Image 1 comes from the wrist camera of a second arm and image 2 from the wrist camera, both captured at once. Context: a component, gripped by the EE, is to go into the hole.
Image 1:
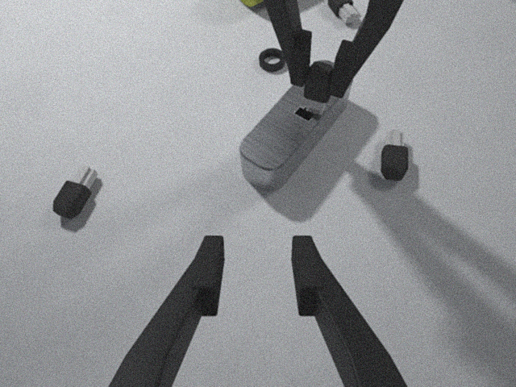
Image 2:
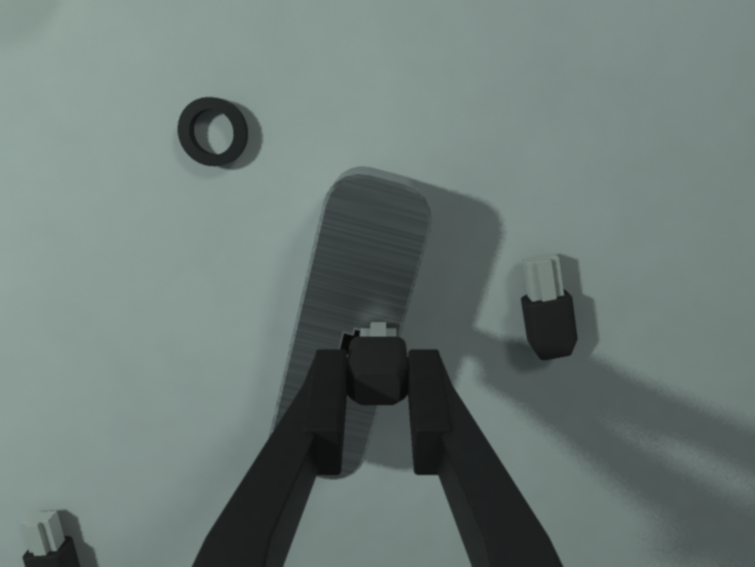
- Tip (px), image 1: (315, 109)
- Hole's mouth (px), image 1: (304, 114)
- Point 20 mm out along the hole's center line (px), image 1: (306, 94)
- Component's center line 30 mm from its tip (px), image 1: (320, 77)
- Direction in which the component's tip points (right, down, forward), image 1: [0.04, 0.47, 0.88]
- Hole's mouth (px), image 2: (359, 347)
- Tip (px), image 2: (378, 337)
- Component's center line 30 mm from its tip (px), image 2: (377, 376)
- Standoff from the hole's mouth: 2.5 mm
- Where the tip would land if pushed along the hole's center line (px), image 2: (378, 334)
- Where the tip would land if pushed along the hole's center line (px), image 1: (314, 112)

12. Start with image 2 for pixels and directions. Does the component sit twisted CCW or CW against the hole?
It sits twisted 14.5° CCW.

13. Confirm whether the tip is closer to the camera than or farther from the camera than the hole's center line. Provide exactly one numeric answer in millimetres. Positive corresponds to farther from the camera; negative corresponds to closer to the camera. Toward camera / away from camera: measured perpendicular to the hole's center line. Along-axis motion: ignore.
-4.8

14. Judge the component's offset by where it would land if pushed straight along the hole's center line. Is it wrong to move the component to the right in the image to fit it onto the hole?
Yes
